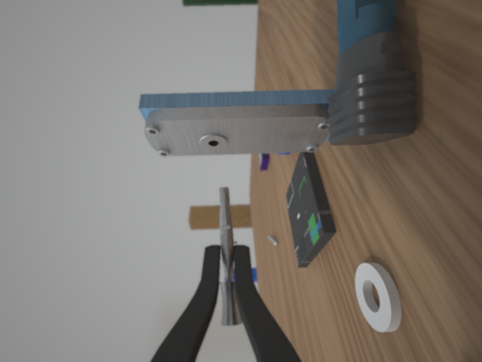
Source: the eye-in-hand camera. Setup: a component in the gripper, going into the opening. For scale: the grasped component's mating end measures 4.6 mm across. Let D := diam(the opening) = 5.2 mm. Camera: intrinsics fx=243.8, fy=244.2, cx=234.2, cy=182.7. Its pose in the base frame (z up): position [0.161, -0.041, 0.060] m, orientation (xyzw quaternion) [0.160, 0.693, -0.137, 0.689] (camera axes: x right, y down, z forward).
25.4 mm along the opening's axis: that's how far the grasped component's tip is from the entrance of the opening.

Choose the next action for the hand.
Swing the component's tail end 2° left and 3° closer to the camera, pivoting on its tip. Move the component 5 mm left and 1 mm farther from the camera. Then guide it straight in.

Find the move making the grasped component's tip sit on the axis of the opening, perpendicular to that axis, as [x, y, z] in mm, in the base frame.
[1.0, 0.0, 4.9]

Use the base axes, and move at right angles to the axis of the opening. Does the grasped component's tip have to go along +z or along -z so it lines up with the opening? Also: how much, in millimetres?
5 mm +z

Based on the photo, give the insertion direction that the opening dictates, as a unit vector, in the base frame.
[0.00, -1.00, 0.00]

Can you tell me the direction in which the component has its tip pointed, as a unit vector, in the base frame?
[-0.06, -1.00, 0.04]

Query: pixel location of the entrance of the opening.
(213, 143)

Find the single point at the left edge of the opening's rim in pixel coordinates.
(208, 143)

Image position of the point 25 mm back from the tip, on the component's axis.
(227, 243)

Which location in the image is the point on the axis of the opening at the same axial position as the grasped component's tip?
(213, 189)

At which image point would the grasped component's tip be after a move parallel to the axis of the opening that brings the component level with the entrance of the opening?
(223, 142)
